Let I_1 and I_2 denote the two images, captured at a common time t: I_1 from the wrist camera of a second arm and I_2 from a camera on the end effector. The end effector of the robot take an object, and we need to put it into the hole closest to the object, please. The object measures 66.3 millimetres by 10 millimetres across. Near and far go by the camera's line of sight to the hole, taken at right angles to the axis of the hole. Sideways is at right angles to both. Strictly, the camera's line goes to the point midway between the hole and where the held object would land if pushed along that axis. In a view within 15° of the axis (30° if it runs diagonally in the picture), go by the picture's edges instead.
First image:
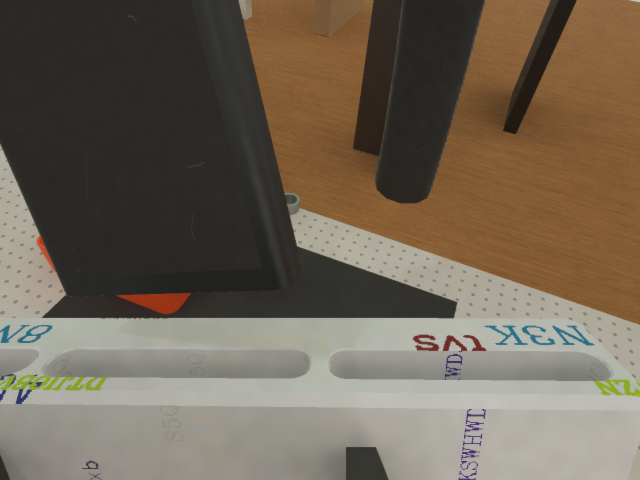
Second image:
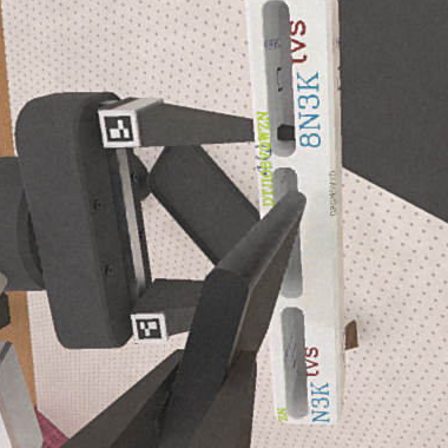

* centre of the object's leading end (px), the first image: x=173, y=284
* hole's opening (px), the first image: x=178, y=361
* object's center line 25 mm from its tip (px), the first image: x=138, y=181
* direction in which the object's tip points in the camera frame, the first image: [0.20, 0.93, 0.31]
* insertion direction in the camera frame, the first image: [0.02, 0.93, 0.36]
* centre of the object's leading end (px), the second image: x=276, y=263
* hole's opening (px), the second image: x=287, y=235
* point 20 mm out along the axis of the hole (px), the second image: x=279, y=255
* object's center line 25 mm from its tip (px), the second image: x=264, y=283
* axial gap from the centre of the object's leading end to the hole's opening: 23 mm
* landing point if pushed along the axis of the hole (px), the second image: x=286, y=240
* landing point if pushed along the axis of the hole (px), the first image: x=186, y=363

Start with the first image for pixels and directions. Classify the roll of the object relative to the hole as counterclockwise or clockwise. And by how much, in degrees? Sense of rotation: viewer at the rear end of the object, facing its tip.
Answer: 17° clockwise

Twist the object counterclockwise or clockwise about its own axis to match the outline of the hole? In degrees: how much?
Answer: 17° counterclockwise

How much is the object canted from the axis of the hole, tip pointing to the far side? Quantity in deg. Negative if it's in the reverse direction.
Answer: -6

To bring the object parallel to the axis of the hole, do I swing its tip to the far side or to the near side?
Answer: far side

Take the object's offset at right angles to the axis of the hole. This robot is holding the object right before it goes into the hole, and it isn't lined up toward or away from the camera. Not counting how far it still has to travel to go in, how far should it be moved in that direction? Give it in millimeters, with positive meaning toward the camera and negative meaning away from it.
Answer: -2 mm

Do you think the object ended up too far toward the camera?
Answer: Yes

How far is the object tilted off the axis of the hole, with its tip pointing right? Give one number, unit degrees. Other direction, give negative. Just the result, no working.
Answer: 9

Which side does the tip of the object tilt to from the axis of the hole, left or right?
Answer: right

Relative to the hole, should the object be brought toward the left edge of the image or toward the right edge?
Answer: It should be brought toward the left edge.

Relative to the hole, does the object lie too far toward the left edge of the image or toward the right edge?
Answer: It lies too far toward the right edge.

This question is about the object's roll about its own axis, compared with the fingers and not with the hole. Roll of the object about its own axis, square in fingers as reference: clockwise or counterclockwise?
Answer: clockwise

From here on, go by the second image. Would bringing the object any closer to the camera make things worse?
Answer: No

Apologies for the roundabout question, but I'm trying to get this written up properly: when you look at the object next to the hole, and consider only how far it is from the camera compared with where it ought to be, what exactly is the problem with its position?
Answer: It's too far from the camera
